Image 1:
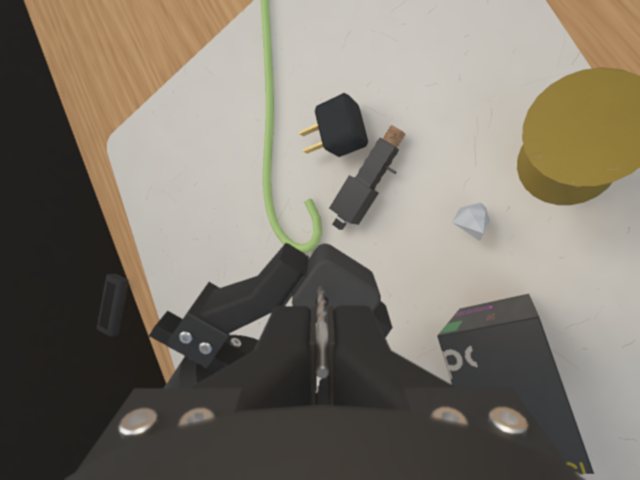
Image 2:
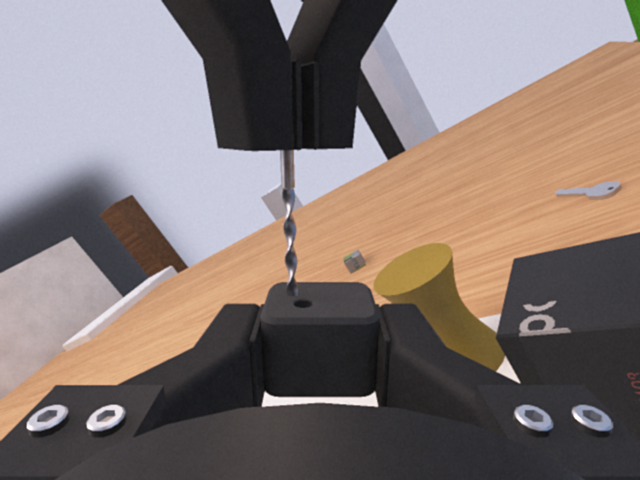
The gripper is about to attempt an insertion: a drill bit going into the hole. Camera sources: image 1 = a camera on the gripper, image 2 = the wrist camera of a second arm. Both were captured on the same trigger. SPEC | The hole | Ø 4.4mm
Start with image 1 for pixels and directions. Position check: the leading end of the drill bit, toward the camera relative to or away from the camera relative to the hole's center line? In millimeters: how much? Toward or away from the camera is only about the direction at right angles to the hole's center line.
Toward, 5.1 mm
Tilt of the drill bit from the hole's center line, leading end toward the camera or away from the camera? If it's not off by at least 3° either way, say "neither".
neither
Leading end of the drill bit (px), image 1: (322, 289)
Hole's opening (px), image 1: (322, 302)
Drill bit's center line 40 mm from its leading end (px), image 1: (322, 354)
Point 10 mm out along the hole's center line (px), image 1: (322, 316)
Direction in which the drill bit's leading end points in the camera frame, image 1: [0.00, -0.27, 0.96]
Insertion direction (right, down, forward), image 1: [0.00, -0.30, 0.95]
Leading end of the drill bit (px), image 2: (292, 295)
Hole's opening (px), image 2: (303, 303)
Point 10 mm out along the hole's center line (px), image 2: (302, 263)
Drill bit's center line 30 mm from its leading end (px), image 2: (287, 171)
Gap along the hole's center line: 0.2 mm
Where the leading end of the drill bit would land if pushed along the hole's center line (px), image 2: (292, 295)
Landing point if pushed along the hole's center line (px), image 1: (322, 289)
